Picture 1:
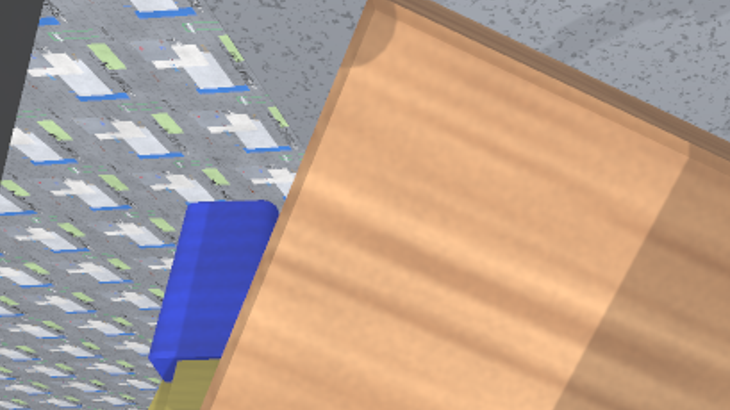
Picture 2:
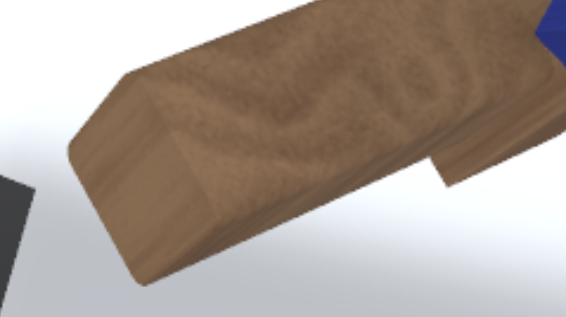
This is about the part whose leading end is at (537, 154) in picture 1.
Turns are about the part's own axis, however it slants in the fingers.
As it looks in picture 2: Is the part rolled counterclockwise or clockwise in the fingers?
counterclockwise
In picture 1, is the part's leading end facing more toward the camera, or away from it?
away
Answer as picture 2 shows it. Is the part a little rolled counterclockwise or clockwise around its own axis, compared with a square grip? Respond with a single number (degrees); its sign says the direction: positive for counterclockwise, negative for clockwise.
26
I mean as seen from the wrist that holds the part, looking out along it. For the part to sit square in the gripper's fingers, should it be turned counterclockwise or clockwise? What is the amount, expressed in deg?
counterclockwise, 26 degrees
